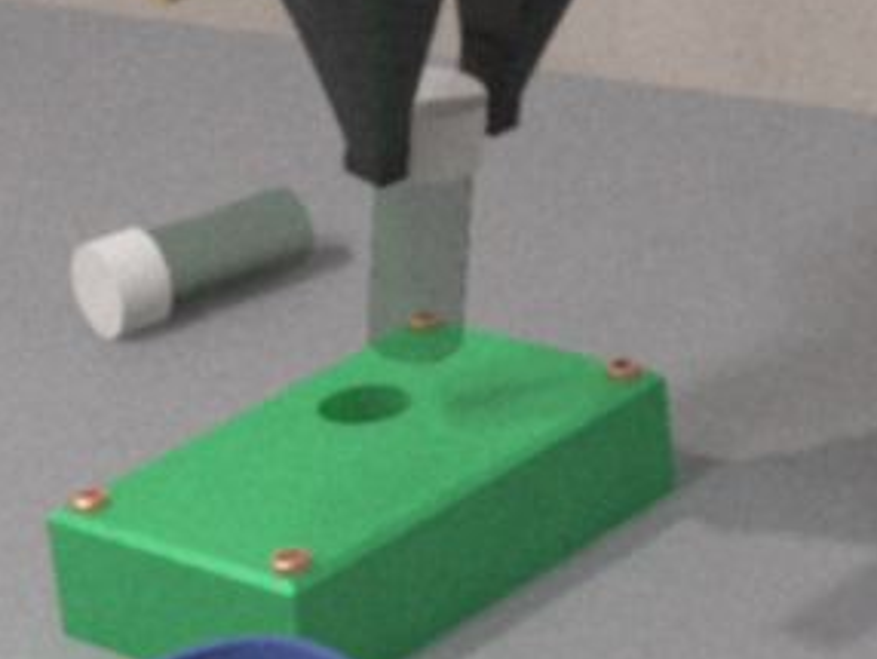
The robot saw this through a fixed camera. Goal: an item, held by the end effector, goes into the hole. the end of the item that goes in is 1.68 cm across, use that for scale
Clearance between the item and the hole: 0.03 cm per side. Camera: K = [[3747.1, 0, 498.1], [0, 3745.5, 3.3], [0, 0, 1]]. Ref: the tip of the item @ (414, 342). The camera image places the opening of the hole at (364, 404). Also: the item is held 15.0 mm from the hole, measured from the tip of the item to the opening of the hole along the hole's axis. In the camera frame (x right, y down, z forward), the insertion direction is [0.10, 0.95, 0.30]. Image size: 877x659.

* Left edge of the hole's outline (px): (316, 410)
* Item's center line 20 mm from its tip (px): (420, 242)
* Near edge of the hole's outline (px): (366, 423)
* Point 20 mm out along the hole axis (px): (352, 300)
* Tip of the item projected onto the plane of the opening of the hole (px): (423, 420)
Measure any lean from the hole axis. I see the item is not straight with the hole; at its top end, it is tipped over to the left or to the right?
It is tipped to the right.
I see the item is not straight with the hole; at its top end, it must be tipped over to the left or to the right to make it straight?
It must be tipped to the left.
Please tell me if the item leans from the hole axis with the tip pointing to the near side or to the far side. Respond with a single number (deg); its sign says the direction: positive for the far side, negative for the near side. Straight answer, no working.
8
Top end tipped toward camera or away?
toward
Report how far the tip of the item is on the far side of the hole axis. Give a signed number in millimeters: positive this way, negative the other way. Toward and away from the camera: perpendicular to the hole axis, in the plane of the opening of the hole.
-10.4
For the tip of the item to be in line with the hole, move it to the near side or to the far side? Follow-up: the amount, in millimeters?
10.4 mm to the far side
